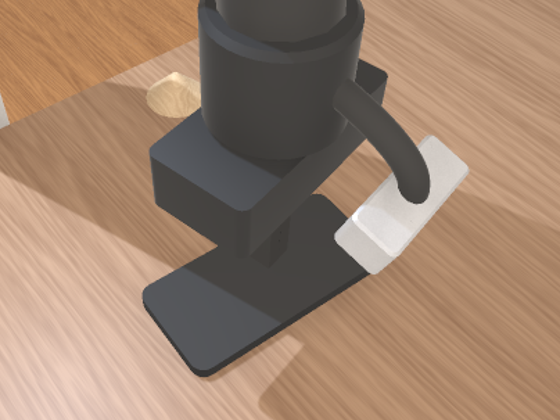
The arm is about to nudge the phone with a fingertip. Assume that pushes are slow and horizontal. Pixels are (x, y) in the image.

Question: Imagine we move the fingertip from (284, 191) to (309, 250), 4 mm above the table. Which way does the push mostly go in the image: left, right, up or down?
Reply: down

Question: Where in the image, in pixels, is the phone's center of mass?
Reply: (265, 277)

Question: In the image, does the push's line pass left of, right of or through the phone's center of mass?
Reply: Right of it

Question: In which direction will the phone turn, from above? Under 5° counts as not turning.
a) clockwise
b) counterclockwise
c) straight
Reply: a
